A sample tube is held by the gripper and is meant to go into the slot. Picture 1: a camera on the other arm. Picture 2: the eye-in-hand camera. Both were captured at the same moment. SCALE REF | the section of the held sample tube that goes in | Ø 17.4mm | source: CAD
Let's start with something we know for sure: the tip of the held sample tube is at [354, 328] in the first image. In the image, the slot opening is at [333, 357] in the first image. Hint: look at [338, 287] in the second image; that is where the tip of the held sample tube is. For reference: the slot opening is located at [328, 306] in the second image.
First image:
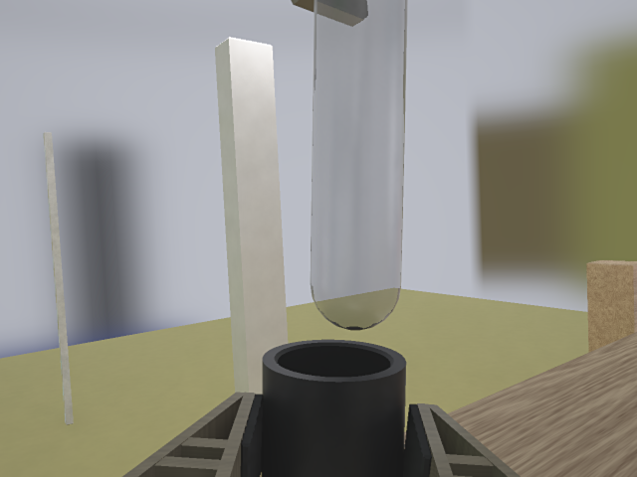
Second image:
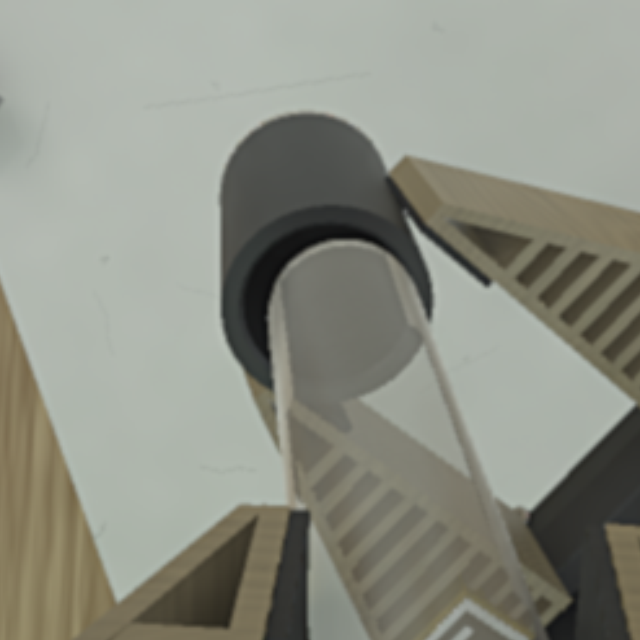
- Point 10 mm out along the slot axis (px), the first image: [334, 305]
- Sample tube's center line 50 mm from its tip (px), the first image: [359, 65]
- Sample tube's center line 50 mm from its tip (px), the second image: [392, 523]
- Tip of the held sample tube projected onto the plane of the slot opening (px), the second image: [334, 271]
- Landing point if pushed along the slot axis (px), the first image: [354, 354]
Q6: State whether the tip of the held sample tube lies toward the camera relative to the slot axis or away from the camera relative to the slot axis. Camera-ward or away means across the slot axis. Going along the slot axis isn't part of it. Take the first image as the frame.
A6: Away
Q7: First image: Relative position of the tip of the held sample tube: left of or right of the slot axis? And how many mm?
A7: Right, 3.8 mm
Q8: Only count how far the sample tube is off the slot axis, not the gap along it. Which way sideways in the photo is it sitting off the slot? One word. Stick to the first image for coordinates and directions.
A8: right
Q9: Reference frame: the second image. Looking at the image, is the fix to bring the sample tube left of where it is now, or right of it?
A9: The fix is to bring it left.
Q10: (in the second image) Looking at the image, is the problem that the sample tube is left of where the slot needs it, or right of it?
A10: It's right of it.
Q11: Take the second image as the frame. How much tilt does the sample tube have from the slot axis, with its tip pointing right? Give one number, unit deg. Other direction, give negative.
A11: 0.0
